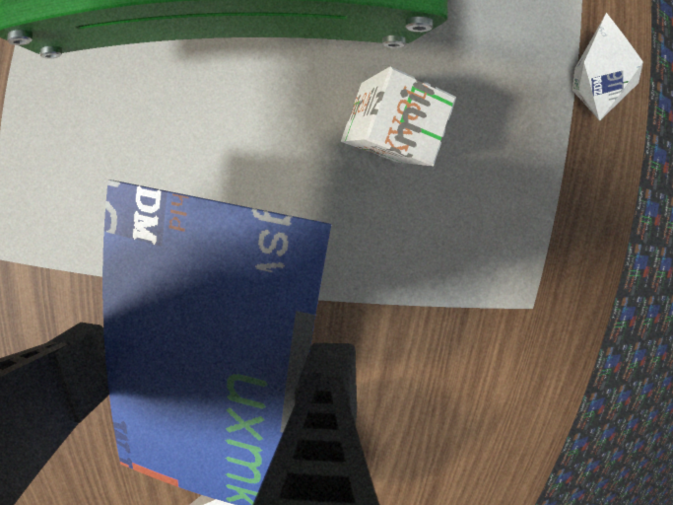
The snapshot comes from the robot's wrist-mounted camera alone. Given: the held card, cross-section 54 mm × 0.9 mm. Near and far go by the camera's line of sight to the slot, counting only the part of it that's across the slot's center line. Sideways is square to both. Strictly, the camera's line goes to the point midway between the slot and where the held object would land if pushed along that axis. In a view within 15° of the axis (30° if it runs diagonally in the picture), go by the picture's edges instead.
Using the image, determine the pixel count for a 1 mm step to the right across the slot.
5.1
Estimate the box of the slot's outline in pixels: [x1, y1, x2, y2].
[80, 16, 341, 27]
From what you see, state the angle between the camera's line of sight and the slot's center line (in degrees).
71
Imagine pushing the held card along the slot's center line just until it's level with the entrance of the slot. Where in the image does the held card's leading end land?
[208, 27]
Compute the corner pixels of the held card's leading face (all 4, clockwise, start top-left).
[112, 180], [114, 180], [324, 222], [324, 222]
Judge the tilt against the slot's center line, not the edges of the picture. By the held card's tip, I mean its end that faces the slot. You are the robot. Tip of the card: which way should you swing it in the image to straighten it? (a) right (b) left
b
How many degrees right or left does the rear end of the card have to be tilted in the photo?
11° right.
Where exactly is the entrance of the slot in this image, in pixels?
[207, 14]
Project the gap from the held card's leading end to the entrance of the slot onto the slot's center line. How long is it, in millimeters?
37 mm
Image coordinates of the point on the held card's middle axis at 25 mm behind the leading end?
[196, 309]
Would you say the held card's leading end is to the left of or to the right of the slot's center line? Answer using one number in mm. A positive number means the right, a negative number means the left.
+1
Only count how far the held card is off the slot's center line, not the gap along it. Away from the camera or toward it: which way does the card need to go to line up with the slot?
toward
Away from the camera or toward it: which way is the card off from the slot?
away
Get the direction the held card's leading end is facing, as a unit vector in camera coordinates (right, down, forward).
[0.20, -0.97, -0.15]
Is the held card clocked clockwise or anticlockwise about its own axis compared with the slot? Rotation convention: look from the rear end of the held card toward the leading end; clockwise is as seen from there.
anticlockwise
